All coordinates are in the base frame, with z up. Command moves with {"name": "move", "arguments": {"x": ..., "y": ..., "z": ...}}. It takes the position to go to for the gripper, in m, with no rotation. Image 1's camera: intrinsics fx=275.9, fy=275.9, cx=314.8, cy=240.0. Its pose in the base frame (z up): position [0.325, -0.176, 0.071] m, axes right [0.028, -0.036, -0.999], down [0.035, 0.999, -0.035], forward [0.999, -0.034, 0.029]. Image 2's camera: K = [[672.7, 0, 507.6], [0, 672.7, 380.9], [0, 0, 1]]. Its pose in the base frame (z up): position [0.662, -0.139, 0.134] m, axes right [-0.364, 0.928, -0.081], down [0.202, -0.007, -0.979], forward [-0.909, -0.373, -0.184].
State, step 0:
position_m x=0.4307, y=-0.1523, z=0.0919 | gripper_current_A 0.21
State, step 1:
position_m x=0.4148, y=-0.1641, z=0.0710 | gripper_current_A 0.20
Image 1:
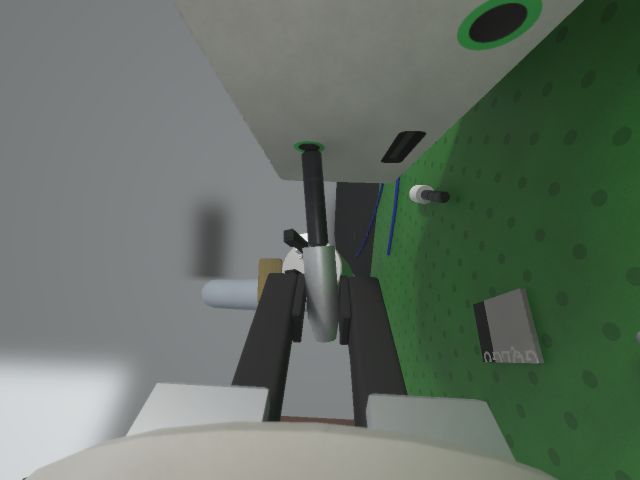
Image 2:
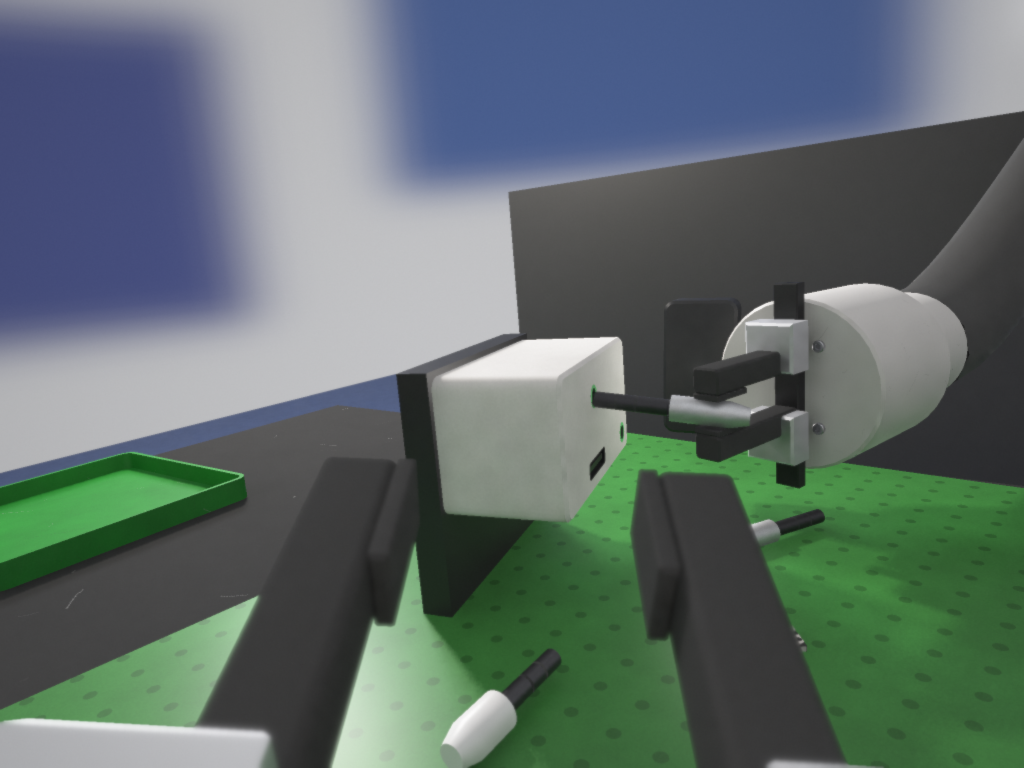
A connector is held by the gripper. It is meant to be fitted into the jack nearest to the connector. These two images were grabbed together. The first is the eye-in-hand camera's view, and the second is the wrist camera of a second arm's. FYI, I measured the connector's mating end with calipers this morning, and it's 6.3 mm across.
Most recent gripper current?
0.20 A

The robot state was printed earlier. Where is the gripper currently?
x=0.4148, y=-0.1641, z=0.0710
